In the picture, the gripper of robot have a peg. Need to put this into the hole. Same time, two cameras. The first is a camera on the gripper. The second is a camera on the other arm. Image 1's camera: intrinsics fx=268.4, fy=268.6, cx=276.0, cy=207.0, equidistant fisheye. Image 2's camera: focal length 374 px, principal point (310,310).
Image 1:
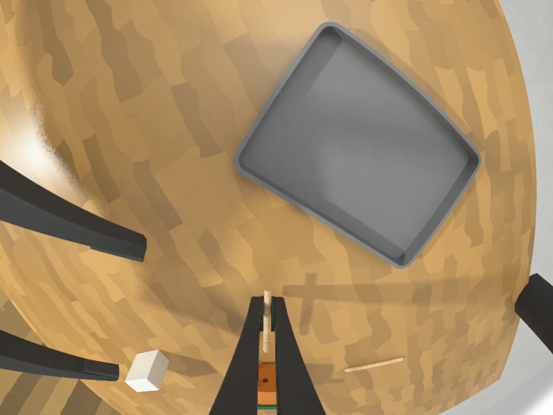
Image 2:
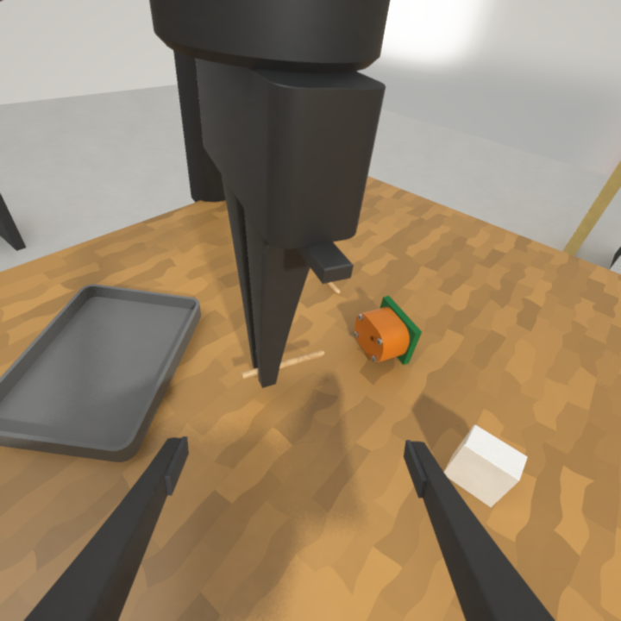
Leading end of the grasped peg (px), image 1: (266,351)
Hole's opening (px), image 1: (265,380)
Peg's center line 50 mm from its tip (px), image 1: (267,298)
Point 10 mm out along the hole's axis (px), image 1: (265,373)
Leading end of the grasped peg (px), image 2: (323,352)
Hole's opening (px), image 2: (371,338)
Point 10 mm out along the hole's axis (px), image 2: (359,342)
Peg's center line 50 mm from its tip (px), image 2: (252,372)
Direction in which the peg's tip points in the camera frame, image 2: [0.90, -0.21, 0.37]
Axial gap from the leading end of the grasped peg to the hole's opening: 38.5 mm
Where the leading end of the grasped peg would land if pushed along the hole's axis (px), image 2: (371,338)
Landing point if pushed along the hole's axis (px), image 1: (265,380)

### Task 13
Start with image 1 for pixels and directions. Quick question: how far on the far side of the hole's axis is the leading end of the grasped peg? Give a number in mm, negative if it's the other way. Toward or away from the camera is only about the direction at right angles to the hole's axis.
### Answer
0.0
